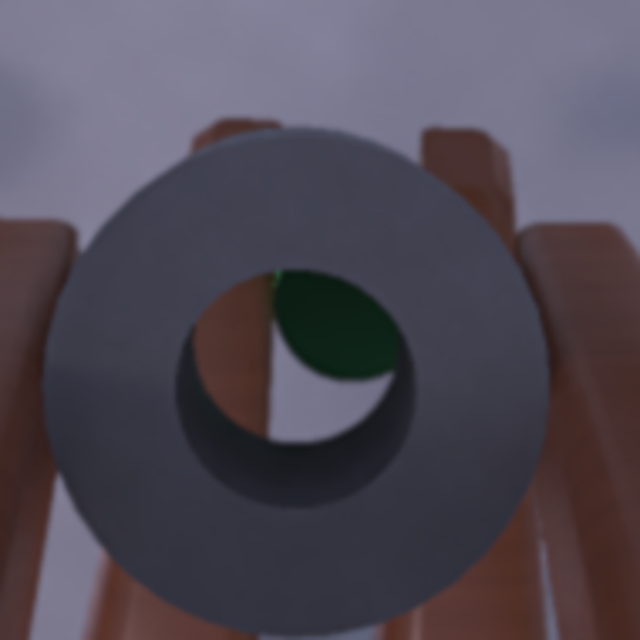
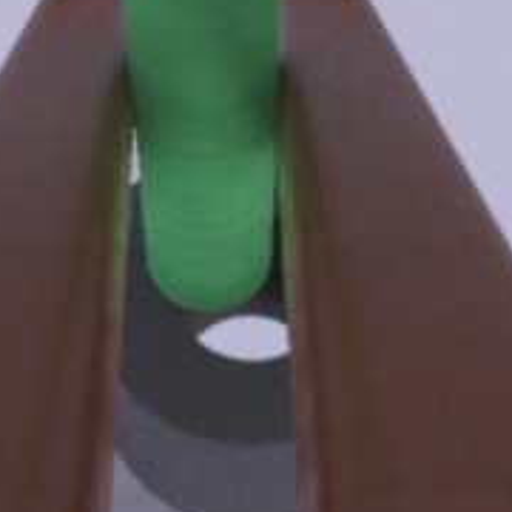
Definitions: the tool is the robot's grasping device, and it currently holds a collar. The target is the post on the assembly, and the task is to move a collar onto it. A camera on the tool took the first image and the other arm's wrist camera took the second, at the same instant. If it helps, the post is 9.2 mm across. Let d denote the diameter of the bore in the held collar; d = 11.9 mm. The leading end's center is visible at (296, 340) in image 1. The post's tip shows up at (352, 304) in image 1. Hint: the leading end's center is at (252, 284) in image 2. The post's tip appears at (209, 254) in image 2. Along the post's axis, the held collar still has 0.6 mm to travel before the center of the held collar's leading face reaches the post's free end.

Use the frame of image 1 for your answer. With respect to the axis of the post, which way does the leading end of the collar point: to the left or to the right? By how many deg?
0.0°
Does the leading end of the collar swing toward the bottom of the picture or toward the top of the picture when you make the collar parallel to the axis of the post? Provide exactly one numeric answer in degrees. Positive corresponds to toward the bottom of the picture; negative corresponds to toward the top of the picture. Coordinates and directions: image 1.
0.0
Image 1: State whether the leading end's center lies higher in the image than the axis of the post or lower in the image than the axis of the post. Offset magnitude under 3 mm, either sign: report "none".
none
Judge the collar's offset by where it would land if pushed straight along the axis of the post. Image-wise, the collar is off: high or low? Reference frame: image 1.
Low
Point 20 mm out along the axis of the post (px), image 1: (362, 346)
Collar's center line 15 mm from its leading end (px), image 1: (295, 375)
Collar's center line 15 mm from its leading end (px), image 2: (250, 359)
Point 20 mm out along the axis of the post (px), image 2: (211, 354)
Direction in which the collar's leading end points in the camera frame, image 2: [-0.01, -0.51, -0.86]
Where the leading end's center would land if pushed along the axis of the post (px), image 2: (252, 281)
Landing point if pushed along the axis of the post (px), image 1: (296, 339)
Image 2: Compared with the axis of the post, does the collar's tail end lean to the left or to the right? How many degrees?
0.0°
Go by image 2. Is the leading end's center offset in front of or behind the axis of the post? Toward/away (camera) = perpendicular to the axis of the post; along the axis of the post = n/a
In front
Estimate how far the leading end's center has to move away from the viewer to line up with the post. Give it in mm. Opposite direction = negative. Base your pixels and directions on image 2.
2.2
